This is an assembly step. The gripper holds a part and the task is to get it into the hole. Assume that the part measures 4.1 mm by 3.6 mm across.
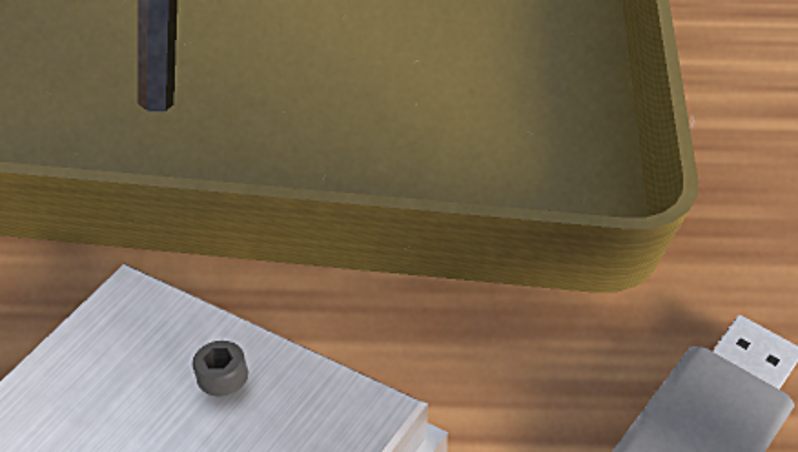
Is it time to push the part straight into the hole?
No. Swing the part's tail end 15° left and 8° toward the camera, pivoting on its tip. Twist it 14° clockwise, as seen from its tail end. Shift the part 0.5 mm left. Then guide it straight in.
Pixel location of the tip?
(155, 106)
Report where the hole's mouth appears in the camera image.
(217, 358)
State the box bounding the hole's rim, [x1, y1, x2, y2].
[203, 348, 232, 369]
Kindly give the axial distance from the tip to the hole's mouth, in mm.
44.0 mm
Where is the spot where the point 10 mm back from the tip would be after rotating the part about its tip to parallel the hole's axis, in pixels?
(133, 22)
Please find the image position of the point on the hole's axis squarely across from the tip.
(150, 106)
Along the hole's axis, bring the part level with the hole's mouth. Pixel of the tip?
(221, 358)
